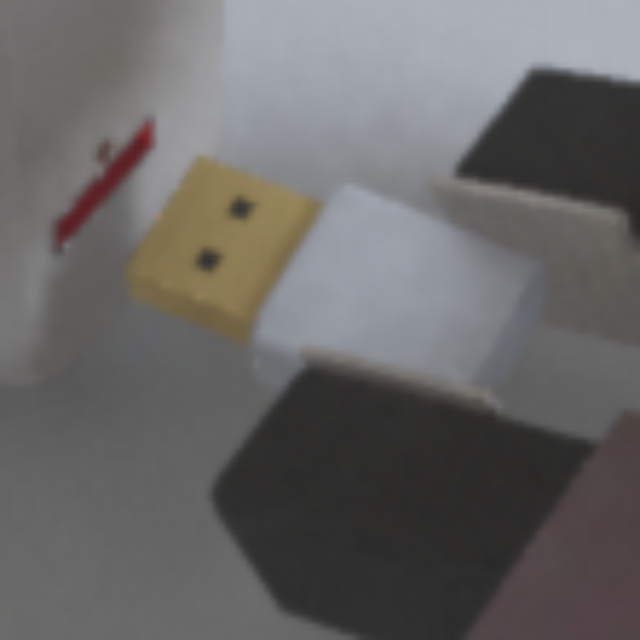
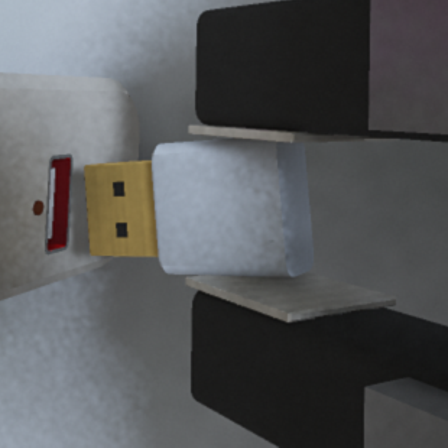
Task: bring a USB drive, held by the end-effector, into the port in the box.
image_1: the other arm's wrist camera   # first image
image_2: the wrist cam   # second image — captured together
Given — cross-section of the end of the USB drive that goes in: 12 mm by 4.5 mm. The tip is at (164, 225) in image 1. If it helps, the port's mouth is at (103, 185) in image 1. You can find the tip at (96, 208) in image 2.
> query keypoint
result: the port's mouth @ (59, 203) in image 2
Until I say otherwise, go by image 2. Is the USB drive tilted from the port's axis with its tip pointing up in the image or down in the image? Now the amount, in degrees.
7 deg down
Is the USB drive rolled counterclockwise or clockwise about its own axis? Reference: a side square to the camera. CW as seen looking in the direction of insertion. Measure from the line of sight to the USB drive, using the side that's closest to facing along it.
counterclockwise
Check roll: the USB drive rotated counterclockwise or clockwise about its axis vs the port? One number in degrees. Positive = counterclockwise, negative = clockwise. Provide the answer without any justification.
0
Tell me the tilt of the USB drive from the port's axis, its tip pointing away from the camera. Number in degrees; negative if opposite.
9
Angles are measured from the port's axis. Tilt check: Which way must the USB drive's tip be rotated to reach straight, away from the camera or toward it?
The tip must be rotated 9° toward the camera.
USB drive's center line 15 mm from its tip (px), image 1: (333, 293)
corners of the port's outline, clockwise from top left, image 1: (152, 115), (152, 148), (54, 256), (52, 224)
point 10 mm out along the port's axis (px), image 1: (204, 252)
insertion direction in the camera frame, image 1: [-0.81, -0.50, 0.32]
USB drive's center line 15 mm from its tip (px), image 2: (190, 206)
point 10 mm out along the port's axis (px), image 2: (122, 212)
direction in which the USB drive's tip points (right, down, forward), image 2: [-0.82, 0.10, 0.57]
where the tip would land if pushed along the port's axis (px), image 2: (58, 203)
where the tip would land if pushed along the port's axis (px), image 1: (103, 184)
